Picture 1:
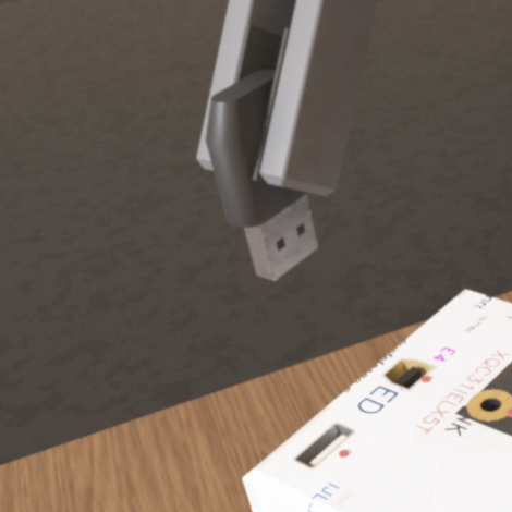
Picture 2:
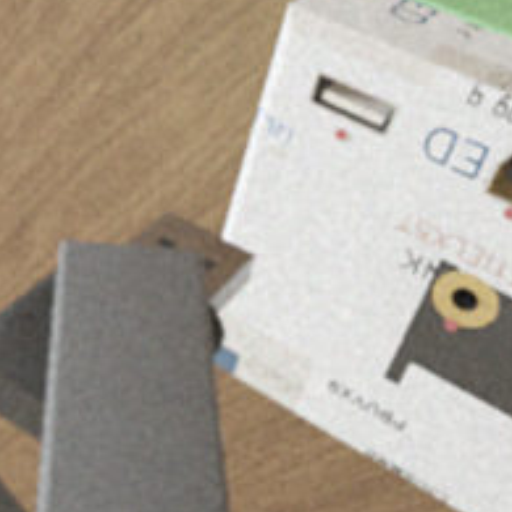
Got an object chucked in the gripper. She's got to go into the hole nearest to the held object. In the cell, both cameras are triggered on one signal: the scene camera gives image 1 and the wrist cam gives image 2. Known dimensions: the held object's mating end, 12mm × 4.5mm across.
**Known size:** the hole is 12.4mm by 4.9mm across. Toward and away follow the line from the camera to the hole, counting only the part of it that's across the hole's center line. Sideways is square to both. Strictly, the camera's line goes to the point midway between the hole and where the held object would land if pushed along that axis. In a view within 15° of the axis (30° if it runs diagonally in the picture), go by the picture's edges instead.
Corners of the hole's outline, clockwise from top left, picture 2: [319, 72], [396, 106], [385, 135], [310, 101]
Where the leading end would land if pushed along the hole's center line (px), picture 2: [357, 113]
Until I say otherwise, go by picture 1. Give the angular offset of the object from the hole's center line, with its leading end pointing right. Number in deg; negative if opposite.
0
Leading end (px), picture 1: [288, 262]
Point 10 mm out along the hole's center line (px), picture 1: [314, 406]
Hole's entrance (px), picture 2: [352, 103]
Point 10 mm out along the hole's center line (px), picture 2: [322, 129]
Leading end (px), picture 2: [208, 246]
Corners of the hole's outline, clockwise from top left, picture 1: [294, 459], [336, 423], [353, 431], [312, 468]
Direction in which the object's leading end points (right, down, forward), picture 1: [0.15, 0.83, 0.54]
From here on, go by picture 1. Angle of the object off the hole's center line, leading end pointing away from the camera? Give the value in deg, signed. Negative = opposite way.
0
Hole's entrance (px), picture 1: [324, 445]
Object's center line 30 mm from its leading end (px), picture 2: [45, 391]
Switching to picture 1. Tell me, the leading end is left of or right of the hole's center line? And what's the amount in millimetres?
Right, 1.6 mm
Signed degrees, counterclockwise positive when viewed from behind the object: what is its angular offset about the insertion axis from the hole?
+3
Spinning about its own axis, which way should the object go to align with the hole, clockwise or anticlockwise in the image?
It should go clockwise.
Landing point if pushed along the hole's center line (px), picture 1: [332, 443]
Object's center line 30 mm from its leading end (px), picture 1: [249, 104]
